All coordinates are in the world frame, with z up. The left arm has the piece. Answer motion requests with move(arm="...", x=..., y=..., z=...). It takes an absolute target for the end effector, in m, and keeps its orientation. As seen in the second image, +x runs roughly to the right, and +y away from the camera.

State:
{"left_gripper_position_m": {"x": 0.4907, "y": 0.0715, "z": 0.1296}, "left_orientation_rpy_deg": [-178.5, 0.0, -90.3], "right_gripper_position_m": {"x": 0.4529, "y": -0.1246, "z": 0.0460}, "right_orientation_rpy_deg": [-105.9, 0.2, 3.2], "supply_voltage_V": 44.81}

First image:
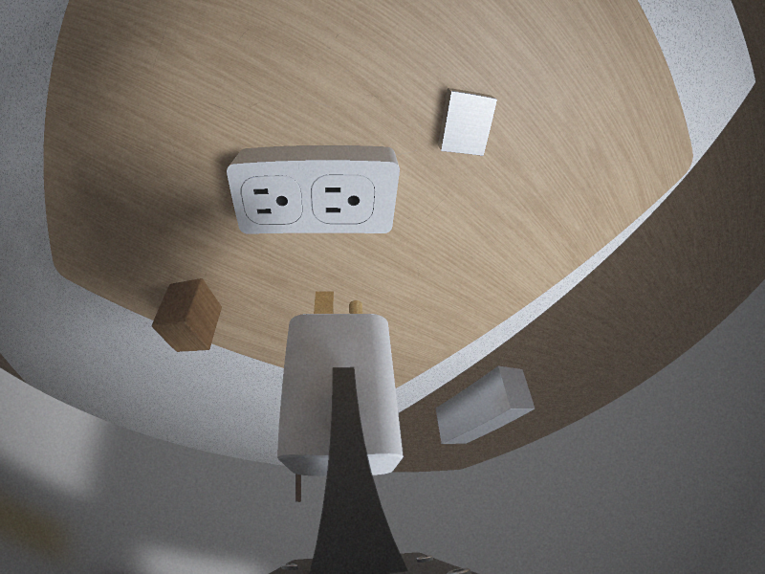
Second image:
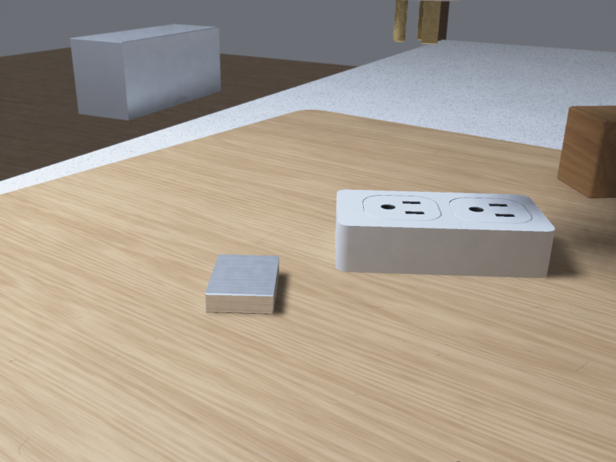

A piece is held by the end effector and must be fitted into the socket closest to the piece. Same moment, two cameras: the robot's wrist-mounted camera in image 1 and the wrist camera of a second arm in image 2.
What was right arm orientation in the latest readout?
[-105.9, 0.2, 3.2]
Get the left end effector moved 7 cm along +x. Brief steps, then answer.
Now at {"x": 0.4907, "y": 0.0715, "z": 0.1296}
Move by {"x": 0.0700, "y": 0.0000, "z": 0.0000}
x: 0.4907 + 0.0700 = 0.5607
y: 0.0715 + 0.0000 = 0.0715
z: 0.1296 + 0.0000 = 0.1296
Answer: move(arm="left", x=0.5607, y=0.0715, z=0.1296)
